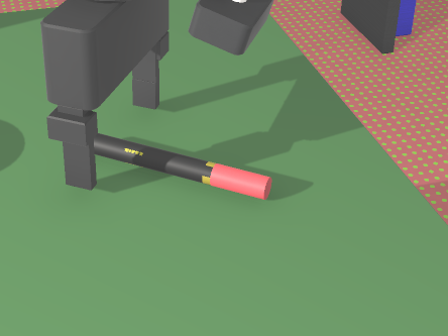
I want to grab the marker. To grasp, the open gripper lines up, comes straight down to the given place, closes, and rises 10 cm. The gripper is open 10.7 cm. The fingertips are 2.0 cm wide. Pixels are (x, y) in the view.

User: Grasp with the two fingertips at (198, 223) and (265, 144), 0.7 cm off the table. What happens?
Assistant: It's held firmly, and lifts cleanly.
